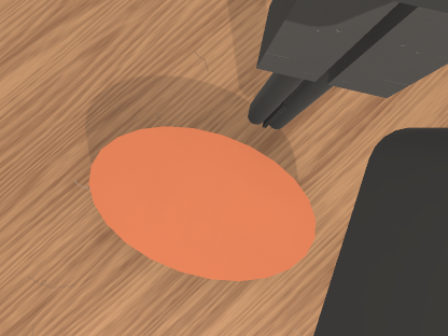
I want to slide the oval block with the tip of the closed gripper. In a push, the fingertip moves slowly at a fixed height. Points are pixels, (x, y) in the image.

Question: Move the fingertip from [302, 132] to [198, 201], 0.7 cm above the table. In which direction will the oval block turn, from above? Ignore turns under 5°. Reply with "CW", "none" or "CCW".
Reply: none
